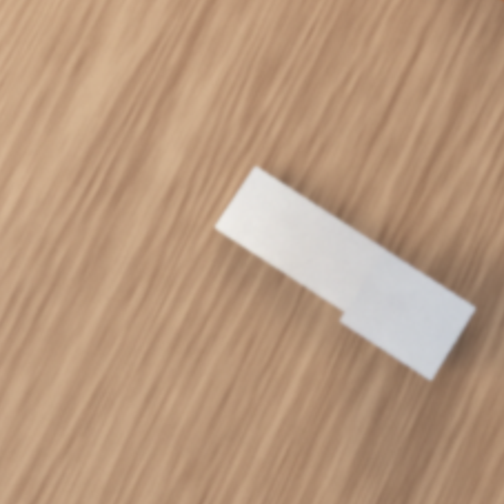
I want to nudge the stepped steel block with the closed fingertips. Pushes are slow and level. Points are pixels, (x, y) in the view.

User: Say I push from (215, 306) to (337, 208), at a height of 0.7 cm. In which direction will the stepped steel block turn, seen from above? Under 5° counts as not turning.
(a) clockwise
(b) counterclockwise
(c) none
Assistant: a

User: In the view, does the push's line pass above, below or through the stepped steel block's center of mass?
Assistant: Above it

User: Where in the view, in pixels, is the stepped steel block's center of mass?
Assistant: (376, 288)

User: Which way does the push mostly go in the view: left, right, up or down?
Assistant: right
